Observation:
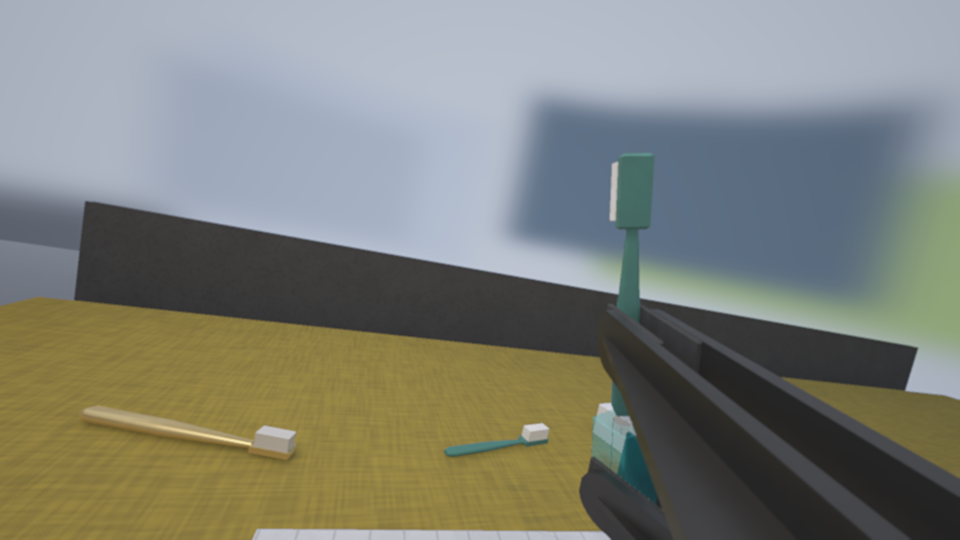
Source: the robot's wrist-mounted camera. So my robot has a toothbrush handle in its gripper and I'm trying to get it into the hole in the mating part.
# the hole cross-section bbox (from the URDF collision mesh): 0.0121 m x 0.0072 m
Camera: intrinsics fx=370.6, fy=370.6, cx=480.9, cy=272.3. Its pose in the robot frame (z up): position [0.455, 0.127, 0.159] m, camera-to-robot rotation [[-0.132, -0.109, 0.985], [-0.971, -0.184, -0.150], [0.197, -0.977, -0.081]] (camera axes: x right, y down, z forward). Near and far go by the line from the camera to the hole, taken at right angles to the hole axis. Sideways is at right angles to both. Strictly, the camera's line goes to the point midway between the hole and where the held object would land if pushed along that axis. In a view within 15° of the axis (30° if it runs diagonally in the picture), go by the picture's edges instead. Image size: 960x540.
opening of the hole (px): (627, 418)
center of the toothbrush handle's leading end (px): (622, 414)
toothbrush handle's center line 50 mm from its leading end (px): (629, 289)
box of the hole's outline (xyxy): [613, 412, 641, 426]
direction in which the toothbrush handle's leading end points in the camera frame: [0.02, 0.99, 0.17]
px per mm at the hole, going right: 2.8
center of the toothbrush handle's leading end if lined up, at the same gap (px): (627, 417)
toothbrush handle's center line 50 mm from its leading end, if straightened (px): (629, 289)
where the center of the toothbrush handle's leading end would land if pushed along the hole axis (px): (622, 416)

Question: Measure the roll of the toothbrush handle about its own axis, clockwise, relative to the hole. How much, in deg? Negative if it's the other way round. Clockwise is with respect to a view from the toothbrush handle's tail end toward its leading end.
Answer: 30

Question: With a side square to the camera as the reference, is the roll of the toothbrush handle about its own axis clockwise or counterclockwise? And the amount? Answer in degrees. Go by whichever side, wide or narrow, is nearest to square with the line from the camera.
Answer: counterclockwise, 21 degrees

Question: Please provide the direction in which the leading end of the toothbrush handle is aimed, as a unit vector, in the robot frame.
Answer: [0.06, -0.22, -0.97]

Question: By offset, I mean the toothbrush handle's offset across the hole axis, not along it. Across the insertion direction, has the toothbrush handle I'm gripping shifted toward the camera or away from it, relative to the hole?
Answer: It has shifted away from the camera.

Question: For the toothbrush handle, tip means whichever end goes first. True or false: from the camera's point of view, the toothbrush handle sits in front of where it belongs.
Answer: False

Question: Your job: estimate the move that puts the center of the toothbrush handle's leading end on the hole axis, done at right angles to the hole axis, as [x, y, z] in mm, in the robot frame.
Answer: [-1.9, -0.9, 0.1]

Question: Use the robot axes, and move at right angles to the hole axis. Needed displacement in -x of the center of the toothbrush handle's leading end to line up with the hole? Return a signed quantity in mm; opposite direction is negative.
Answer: 1.9
